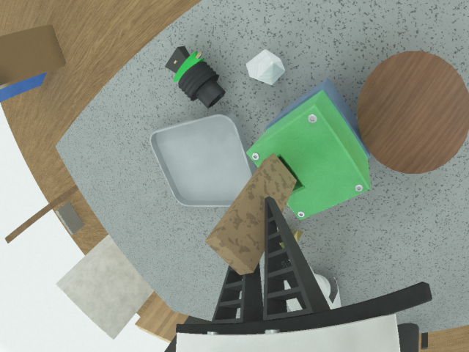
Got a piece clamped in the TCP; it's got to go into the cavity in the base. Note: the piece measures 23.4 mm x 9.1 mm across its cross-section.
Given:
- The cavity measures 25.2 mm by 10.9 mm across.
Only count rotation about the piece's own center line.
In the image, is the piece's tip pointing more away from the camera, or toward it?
away
